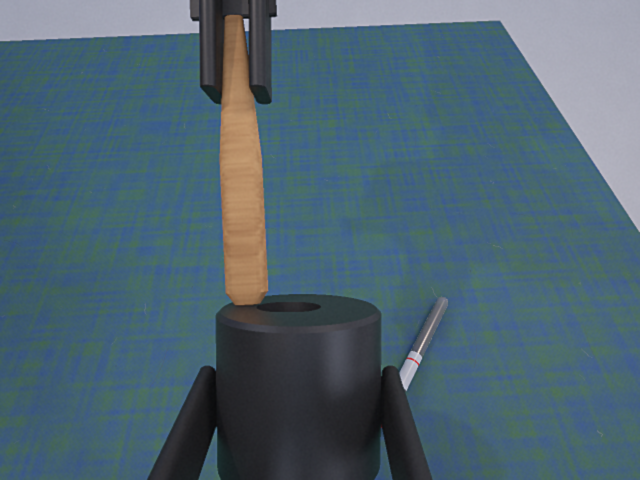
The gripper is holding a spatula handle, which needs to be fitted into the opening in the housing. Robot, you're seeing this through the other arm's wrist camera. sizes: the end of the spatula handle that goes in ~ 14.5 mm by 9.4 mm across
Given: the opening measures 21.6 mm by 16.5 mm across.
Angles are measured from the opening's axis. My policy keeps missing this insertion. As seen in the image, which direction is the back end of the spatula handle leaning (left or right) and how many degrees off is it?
Left, 2 degrees
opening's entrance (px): (288, 306)
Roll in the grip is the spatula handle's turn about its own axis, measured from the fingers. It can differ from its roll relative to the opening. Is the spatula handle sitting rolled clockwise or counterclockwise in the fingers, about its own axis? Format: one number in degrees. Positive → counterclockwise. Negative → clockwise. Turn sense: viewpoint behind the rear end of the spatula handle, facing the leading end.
0
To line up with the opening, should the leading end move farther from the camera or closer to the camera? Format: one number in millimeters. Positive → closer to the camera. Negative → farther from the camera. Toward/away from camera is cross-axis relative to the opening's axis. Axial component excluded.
4.4
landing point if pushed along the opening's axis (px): (247, 305)
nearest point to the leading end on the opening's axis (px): (288, 305)
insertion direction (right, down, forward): [0.00, 1.00, 0.05]
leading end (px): (247, 303)
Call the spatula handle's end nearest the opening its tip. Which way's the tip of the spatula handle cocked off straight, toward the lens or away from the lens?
Toward
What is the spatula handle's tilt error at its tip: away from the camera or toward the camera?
The tip is off by 5° toward the camera.
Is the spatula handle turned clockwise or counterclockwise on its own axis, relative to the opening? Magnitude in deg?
0 degrees
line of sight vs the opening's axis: 78 degrees
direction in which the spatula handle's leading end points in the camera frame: [0.05, 1.00, -0.03]
